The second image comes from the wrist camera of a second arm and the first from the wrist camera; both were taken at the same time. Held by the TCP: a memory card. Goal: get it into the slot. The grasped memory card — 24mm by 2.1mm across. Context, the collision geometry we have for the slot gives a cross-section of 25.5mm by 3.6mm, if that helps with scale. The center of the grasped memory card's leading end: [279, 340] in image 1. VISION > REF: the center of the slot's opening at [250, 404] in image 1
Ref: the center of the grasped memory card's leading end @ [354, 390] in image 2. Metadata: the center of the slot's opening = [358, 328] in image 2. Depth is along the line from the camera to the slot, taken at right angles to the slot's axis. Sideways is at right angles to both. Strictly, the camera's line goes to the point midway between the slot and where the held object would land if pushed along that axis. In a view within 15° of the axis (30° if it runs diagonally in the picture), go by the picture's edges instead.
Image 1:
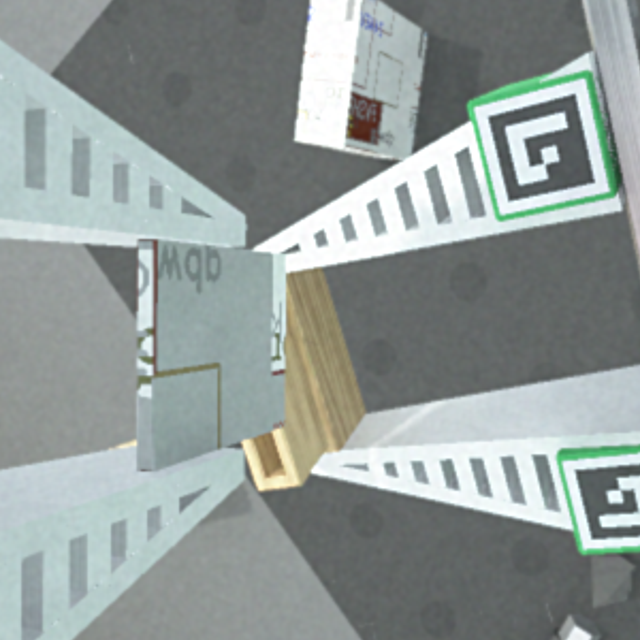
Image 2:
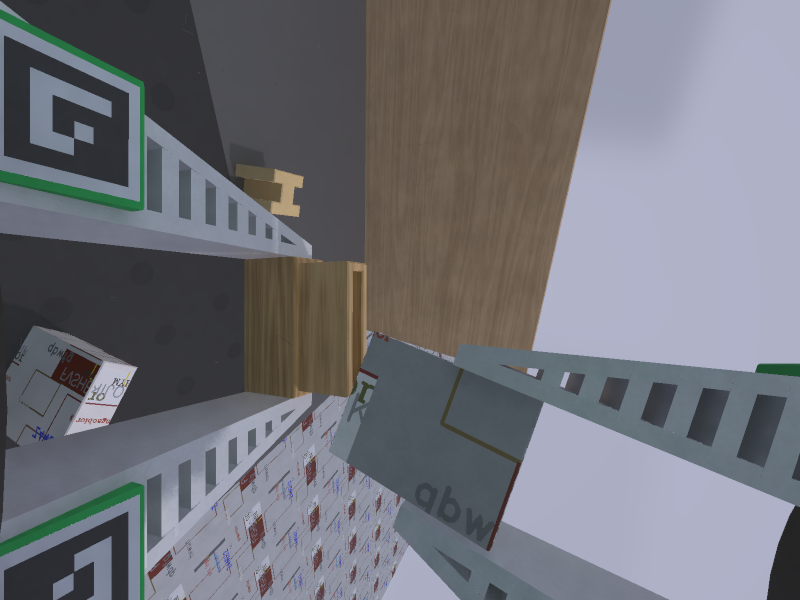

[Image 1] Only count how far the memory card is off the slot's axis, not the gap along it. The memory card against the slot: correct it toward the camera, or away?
away
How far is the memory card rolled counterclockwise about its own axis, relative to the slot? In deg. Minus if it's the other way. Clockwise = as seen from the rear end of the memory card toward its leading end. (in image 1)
-12
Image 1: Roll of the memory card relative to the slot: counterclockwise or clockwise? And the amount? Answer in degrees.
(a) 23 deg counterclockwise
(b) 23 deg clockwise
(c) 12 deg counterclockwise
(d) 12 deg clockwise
d
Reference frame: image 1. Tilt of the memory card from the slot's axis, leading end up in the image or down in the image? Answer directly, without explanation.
Down
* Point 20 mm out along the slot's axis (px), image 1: [188, 466]
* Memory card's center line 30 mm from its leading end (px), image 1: [156, 354]
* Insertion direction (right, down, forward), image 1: [0.24, -0.30, 0.92]
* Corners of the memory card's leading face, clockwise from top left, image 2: [373, 330], [378, 332], [334, 449], [328, 451]
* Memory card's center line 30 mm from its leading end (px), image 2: [505, 468]
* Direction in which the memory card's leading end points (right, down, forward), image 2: [-0.84, -0.30, 0.46]
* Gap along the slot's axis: 6.5 mm
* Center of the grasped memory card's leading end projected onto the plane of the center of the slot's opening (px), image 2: [326, 387]
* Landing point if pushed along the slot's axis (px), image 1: [295, 324]
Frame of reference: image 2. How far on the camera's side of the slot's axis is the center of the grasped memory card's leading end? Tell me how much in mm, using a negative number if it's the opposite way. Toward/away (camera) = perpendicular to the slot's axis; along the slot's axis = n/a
9.4
